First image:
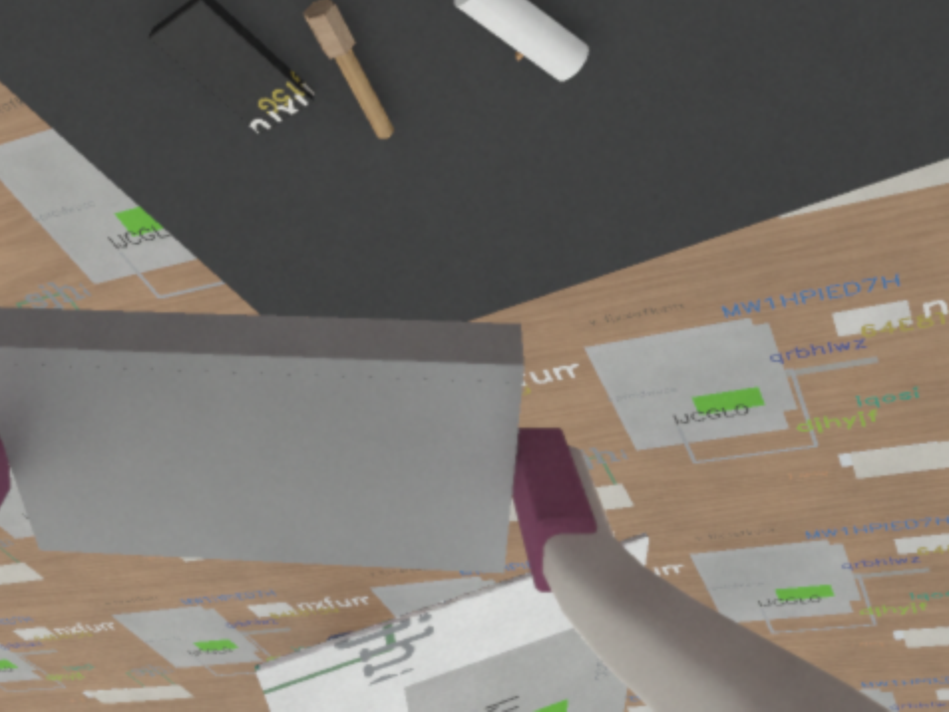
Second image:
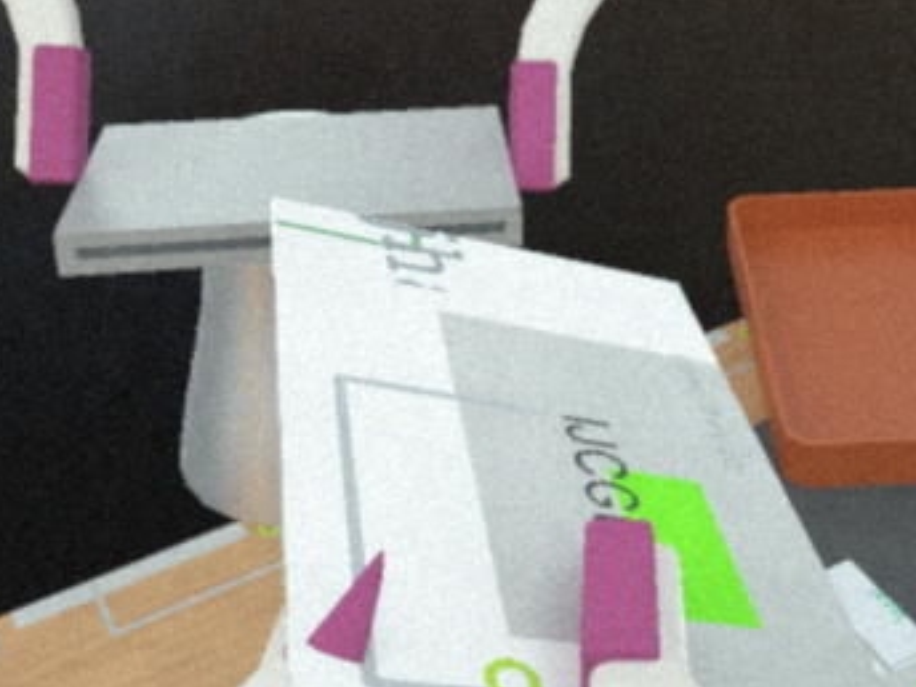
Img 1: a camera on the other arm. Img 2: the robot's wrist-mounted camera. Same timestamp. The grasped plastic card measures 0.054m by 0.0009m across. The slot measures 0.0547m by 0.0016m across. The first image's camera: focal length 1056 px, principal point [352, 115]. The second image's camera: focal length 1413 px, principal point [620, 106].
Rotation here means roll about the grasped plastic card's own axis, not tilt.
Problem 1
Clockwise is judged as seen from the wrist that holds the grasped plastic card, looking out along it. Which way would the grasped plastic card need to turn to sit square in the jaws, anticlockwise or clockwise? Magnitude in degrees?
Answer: anticlockwise, 21°
